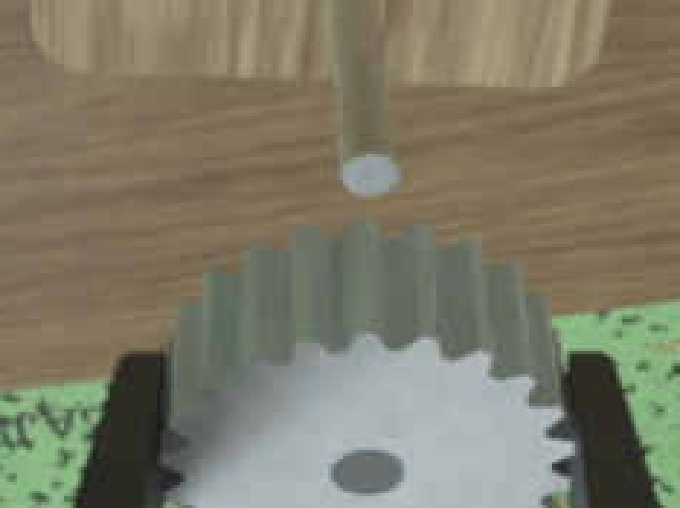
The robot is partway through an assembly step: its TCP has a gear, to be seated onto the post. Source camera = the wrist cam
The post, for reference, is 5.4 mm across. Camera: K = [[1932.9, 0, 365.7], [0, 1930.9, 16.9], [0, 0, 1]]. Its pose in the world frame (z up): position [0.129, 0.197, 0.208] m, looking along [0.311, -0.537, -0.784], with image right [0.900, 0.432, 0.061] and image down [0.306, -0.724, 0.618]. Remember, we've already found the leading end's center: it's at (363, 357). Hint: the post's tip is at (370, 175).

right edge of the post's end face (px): (398, 172)
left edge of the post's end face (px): (341, 177)
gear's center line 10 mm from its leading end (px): (367, 457)
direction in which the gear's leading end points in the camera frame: [-0.03, -0.63, 0.77]
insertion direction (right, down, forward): [-0.06, -0.62, 0.78]
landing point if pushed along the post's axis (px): (344, 121)
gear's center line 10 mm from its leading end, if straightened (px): (371, 455)
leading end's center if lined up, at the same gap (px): (391, 412)
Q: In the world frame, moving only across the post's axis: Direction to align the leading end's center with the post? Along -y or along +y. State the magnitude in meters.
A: -y, 0.005 m
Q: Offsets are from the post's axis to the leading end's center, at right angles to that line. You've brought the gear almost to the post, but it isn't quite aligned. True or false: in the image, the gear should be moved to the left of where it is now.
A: False
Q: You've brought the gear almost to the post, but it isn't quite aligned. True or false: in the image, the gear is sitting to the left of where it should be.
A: True
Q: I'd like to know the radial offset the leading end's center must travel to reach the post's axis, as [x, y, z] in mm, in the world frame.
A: [5.1, -5.3, 0.0]
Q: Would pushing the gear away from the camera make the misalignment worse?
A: No
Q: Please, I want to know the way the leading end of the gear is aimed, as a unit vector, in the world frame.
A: [0.02, 0.03, -1.00]
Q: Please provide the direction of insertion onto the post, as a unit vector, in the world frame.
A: [0.00, 0.00, -1.00]
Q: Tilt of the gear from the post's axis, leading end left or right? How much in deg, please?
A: right, 2 degrees
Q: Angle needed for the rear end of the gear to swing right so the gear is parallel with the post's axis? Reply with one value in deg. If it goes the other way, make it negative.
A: 2
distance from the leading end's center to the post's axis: 0.007 m
